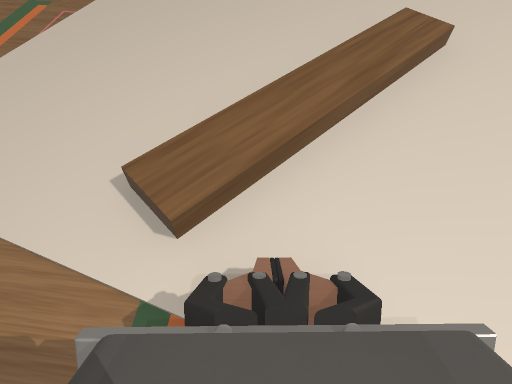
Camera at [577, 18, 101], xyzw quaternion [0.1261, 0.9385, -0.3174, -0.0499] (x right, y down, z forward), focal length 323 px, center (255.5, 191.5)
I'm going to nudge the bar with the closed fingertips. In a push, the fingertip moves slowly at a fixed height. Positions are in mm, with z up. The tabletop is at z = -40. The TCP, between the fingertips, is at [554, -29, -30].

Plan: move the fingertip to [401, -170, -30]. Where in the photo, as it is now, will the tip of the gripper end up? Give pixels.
[411, 58]

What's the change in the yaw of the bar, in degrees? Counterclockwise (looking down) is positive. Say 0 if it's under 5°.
0
